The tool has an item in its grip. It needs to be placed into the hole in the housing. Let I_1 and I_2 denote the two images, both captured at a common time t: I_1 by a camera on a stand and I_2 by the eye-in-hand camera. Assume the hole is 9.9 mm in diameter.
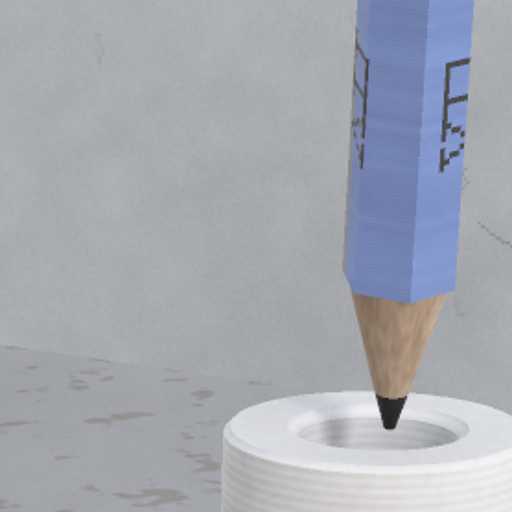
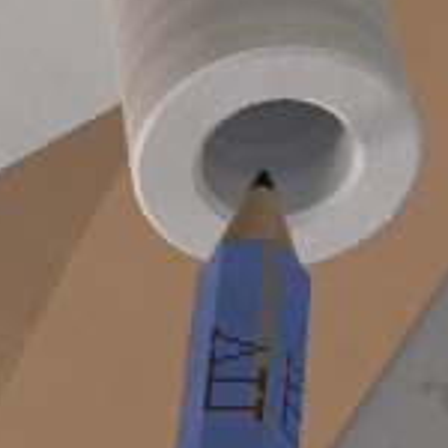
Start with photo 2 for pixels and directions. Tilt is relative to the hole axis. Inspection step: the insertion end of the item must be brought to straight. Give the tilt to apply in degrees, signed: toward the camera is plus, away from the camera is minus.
2°
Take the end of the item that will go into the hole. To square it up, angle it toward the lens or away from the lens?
Toward the lens
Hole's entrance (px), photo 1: [378, 427]
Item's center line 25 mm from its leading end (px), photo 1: [412, 43]
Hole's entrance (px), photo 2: [279, 165]
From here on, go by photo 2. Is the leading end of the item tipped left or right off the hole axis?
Right
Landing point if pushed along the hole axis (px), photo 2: [263, 172]
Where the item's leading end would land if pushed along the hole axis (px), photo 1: [389, 430]
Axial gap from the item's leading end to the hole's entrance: 0.2 mm
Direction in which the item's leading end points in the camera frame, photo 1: [-0.08, 0.93, 0.35]
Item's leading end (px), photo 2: [264, 174]
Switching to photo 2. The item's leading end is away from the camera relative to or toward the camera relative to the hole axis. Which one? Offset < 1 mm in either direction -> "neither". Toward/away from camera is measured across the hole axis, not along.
neither
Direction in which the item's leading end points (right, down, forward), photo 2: [0.01, -0.67, 0.75]
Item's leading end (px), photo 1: [389, 427]
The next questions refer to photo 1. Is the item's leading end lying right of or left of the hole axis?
Right
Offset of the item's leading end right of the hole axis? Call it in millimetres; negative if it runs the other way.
+0.7
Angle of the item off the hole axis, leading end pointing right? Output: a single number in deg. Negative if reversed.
-2
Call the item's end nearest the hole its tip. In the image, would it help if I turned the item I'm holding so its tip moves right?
Yes
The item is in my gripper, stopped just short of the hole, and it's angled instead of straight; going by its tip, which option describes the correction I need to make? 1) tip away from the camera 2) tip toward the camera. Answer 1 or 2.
2
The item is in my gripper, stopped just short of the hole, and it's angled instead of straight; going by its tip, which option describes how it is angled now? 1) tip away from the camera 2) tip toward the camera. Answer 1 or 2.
1
